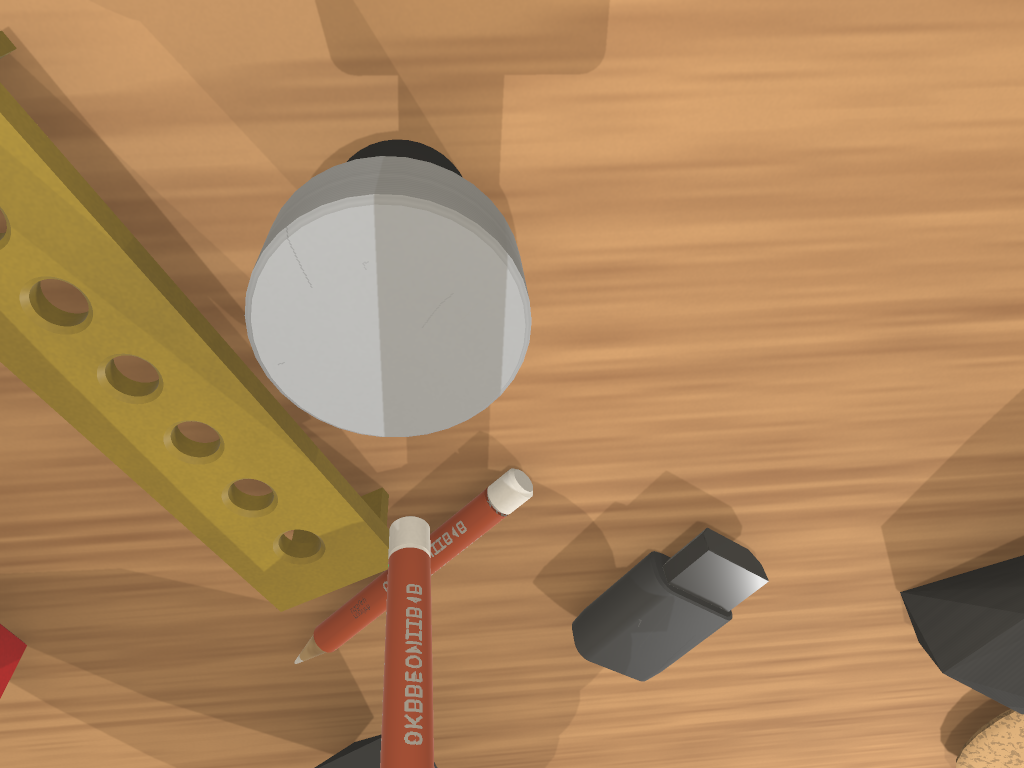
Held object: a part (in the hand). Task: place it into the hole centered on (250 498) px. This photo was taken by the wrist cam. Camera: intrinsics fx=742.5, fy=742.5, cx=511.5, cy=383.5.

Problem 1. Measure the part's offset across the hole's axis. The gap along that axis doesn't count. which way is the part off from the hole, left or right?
right
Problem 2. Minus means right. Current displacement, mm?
-33.2 mm
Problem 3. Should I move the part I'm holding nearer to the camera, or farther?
I should move it nearer.
